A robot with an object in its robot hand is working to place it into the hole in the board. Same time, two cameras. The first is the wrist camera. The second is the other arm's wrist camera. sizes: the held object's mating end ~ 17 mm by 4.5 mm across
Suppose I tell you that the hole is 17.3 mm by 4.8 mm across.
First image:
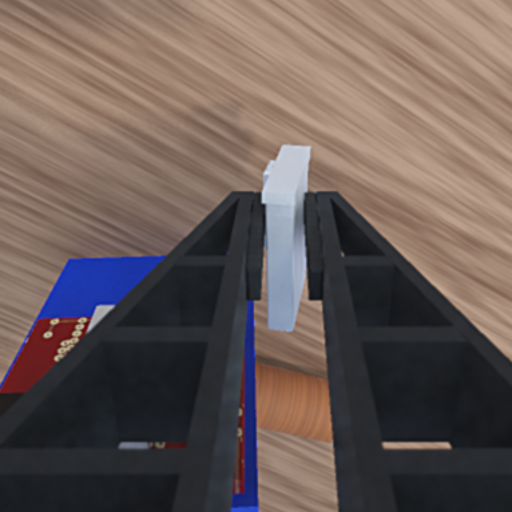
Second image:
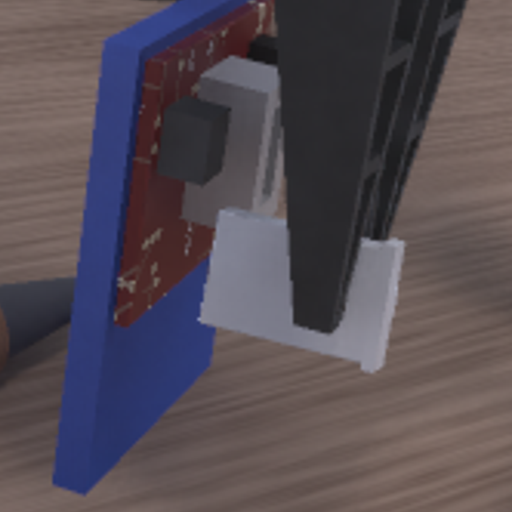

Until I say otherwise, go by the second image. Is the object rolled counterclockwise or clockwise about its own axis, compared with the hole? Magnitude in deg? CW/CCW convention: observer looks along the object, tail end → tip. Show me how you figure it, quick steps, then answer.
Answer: Across its tip, its midline runs from (204, 320) to (223, 208)
Matched to the hole, that would run from (209, 316) to (218, 211)
So it's rolled about 13° clockwise
Answer: clockwise, 13°

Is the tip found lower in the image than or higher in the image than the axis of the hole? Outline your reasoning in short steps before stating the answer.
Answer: Tip at (214, 264), hole at (272, 154)
Gap along the axis ≈ 3.8 mm
Pushed straight in, it lands at (190, 257)
Its miss has a component of 121.0 px down in the image
Scale that way ≈ 6.47 px/mm
Offset = 121.0 / 6.47 = 18.7 mm
Answer: lower

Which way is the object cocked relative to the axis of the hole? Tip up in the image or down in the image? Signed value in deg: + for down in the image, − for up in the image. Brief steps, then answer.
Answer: Tip at (214, 264)
20 mm back along its center line: (341, 295)
If it were straight, that would be at (340, 301)
The difference has a component of 6.2 px up in the image
At about 7.01 px/mm, that's 6.2 / 7.01 = 0.9 mm
Its tail end leans asin(0.9 / 20) = 3° that way, so its tip points down in the image
Answer: 3

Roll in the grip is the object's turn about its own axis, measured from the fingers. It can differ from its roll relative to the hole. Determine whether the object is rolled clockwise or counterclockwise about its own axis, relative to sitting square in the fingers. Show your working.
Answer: Across its tip, its midline runs from (204, 320) to (223, 208)
Square in the fingers, that would run from (207, 317) to (220, 209)
So it's rolled about 9° clockwise
Answer: clockwise

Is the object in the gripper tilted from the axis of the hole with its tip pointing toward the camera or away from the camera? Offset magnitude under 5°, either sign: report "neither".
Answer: neither

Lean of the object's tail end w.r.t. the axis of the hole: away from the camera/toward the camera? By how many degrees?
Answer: toward, 1°

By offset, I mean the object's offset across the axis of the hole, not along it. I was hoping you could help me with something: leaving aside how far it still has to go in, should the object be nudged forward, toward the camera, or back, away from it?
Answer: back

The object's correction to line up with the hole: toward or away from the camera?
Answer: Away
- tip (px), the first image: (287, 301)
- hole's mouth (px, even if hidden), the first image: (116, 347)
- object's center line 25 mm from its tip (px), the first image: (288, 180)
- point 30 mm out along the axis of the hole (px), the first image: (92, 191)
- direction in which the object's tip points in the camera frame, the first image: [0.00, 0.89, 0.46]
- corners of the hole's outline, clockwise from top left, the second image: (274, 109), (285, 101), (271, 198), (260, 207)
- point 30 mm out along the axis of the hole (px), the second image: (446, 201)
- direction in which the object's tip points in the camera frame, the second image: [-0.95, -0.18, 0.26]
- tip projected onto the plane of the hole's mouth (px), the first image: (287, 317)

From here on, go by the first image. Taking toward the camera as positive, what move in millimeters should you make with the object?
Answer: 3.0 mm

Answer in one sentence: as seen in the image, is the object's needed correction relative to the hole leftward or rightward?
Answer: Its needed correction is leftward.

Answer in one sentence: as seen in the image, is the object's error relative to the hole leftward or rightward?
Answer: Its error is rightward.
